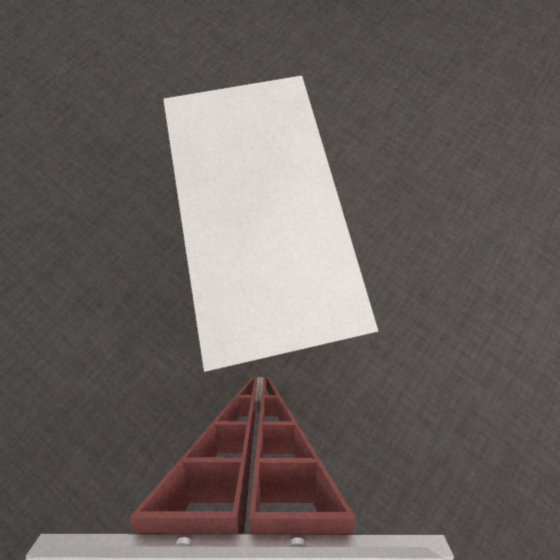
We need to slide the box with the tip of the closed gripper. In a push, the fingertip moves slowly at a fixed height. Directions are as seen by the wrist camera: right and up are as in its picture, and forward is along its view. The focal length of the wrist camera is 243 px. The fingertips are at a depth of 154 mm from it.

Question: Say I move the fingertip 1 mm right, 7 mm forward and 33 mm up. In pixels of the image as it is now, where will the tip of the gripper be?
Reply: (262, 328)

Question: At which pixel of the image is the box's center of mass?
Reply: (263, 229)

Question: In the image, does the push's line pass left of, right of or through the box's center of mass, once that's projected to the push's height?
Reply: Through it

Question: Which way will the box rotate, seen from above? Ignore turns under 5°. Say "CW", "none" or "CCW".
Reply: none

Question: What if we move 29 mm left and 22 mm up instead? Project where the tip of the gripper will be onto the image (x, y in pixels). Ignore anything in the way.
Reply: (215, 347)

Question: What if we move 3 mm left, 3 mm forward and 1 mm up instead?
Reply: (256, 379)
